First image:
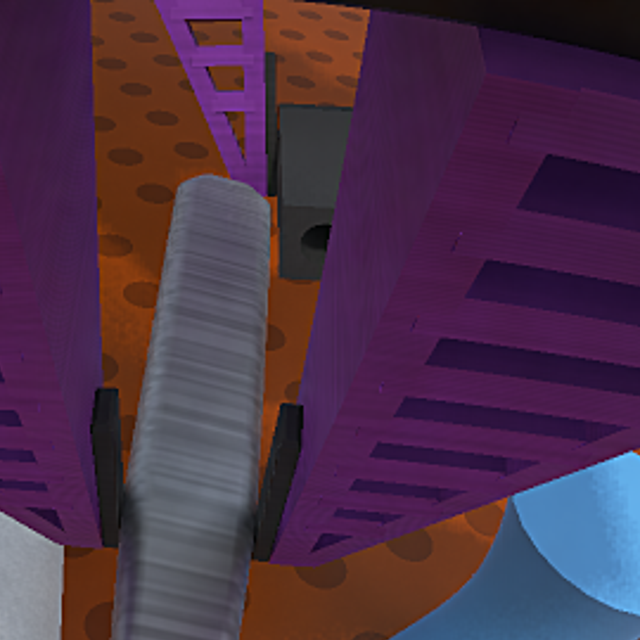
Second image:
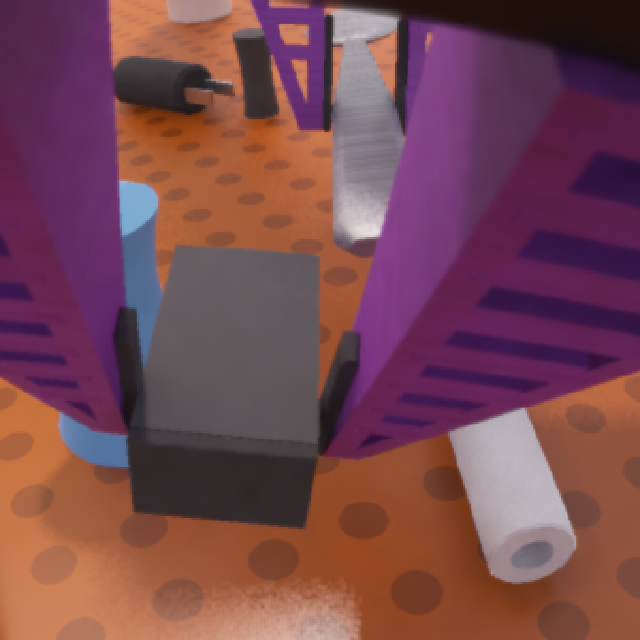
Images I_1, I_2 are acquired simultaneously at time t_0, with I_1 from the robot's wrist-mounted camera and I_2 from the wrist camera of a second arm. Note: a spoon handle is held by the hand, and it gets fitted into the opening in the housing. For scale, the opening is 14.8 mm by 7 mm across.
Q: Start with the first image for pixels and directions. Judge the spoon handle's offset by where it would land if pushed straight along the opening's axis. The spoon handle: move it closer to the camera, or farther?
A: Farther

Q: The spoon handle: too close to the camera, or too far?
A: Too close

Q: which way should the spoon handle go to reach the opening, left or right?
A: right

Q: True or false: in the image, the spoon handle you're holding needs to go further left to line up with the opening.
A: False

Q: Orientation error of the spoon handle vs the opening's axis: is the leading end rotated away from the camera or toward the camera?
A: toward

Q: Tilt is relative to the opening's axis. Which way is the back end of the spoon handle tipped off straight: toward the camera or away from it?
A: The back end is tipped away from the camera.

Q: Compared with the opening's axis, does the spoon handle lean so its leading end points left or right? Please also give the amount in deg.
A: right, 2 deg

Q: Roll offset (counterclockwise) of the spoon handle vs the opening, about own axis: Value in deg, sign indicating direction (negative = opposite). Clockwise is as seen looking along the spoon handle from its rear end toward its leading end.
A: -15

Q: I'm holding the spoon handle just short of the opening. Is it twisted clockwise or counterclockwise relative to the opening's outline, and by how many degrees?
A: Clockwise, 15 degrees.

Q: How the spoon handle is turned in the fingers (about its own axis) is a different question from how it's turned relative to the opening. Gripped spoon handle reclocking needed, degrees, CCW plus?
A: +12°
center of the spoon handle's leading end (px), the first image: (225, 188)
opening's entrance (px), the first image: (351, 246)
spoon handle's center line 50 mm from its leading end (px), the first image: (197, 444)
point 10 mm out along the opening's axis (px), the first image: (356, 284)
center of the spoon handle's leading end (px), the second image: (379, 246)
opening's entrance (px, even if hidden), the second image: (245, 284)
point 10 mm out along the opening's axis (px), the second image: (250, 247)
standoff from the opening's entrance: 0.3 mm
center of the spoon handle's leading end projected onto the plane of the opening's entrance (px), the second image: (379, 247)
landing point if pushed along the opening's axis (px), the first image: (225, 187)
